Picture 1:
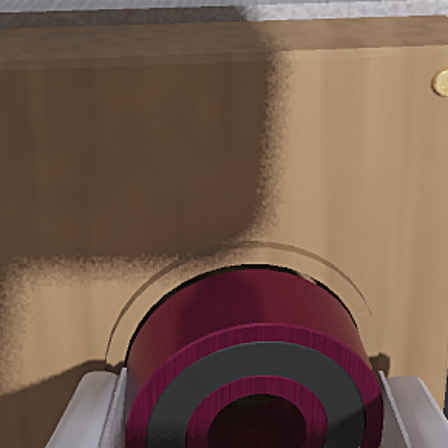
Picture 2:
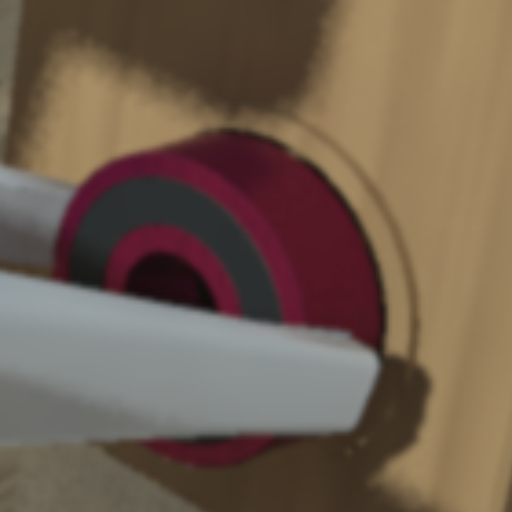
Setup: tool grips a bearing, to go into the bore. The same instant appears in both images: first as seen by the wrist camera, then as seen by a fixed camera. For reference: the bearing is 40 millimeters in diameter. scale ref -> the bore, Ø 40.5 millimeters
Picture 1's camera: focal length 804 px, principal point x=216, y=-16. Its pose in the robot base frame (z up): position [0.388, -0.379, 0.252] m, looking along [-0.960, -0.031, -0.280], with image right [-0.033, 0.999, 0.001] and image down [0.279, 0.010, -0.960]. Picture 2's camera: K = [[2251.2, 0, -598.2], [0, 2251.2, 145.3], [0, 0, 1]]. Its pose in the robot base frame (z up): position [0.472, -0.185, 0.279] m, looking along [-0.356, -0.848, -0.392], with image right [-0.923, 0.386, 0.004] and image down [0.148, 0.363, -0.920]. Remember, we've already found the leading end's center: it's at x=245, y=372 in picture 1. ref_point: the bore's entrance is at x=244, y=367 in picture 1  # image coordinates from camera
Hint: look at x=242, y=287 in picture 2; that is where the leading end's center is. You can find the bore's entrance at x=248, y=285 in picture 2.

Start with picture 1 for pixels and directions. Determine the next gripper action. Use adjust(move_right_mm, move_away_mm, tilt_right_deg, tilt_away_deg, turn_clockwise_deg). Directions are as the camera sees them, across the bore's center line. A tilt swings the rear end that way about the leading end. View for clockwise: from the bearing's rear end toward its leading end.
adjust(-0.1, 0.0, 0, 0, 0)
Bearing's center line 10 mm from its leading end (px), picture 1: x=254, y=420
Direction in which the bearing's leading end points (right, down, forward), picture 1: [-0.10, -0.28, 0.96]
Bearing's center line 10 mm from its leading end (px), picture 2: x=186, y=305
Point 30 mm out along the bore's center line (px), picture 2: x=75, y=341
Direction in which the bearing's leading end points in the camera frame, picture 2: [0.86, -0.19, 0.47]
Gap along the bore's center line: 1.2 mm
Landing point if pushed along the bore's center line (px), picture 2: x=248, y=285
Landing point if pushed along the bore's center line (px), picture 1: x=244, y=367
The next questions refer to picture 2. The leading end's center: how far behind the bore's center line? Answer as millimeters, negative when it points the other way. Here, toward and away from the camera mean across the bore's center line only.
-0.1
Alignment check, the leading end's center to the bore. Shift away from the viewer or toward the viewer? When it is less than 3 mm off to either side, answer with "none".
none
